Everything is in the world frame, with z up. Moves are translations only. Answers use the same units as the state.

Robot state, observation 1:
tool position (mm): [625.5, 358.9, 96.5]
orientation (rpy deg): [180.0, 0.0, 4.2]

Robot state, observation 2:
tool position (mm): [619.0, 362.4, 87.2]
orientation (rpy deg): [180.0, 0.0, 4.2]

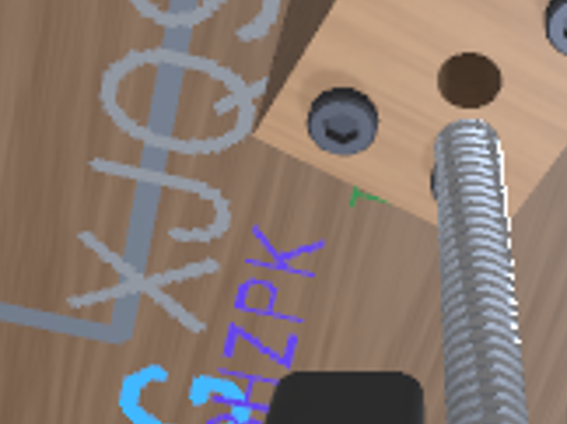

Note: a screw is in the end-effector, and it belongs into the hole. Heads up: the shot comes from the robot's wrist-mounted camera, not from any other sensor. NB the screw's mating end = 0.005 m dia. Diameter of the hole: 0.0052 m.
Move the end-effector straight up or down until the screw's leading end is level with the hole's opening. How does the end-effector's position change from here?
[0.0, 0.0, -8.7]
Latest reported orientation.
[180.0, 0.0, 4.2]
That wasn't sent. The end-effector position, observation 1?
[625.5, 358.9, 96.5]
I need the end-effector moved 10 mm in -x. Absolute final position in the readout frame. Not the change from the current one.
[609.0, 362.4, 87.2]
